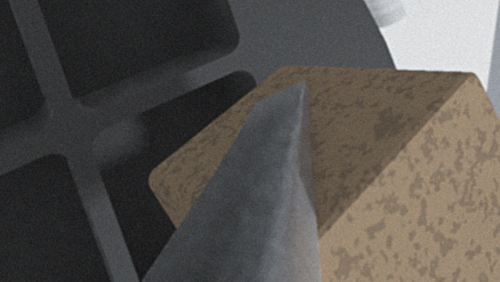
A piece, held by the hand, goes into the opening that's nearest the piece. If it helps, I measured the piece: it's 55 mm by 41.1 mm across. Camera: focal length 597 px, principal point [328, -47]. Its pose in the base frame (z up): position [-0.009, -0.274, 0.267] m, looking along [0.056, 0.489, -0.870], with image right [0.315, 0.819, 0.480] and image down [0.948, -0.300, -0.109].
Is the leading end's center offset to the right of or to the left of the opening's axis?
Right
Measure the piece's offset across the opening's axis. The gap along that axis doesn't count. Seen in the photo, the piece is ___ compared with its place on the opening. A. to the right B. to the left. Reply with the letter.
A
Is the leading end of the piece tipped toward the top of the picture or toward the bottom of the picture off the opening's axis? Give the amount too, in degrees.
Down, 2 deg
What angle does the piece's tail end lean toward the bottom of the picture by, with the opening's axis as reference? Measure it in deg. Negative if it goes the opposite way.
-2
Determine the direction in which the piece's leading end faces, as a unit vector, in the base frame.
[-0.01, -0.12, -0.99]
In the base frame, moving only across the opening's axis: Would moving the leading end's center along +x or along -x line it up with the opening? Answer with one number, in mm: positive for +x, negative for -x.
2
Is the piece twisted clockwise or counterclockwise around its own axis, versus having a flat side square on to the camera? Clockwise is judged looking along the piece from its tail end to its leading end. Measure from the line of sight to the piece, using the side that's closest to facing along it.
Clockwise
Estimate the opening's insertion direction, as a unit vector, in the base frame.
[0.00, 0.00, -1.00]
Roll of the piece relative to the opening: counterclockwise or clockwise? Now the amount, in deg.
Counterclockwise, 12 deg
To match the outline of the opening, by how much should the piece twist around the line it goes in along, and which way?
Clockwise, 12°.
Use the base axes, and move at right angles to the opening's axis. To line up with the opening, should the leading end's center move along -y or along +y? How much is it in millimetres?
-y, 8 mm
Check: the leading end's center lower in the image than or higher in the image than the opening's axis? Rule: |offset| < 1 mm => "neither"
Higher
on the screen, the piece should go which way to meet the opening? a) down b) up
a
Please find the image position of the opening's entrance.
[210, 201]
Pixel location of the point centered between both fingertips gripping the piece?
[344, 203]
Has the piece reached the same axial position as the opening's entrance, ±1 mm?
No
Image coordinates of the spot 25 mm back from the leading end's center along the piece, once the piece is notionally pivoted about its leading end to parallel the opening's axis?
[331, 245]
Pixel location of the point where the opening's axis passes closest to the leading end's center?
[251, 235]
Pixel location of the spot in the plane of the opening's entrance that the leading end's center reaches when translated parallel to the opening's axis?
[234, 181]
